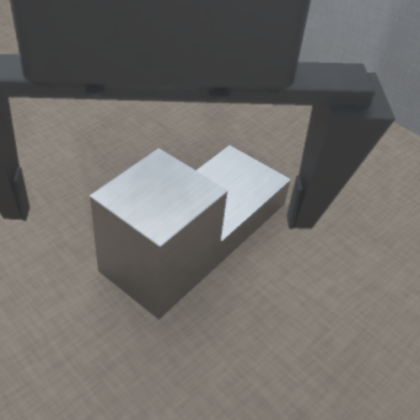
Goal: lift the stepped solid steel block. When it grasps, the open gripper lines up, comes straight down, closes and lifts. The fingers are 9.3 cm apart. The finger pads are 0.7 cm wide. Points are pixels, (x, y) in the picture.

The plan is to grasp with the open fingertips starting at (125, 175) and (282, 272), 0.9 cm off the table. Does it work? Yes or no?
Yes
